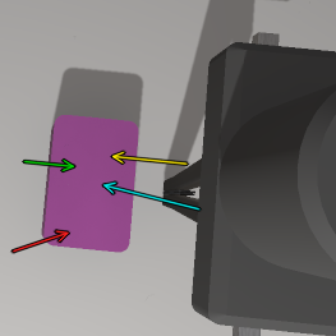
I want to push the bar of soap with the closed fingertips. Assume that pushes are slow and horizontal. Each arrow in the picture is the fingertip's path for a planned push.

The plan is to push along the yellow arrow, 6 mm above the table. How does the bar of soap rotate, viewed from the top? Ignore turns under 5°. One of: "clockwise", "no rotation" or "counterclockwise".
counterclockwise
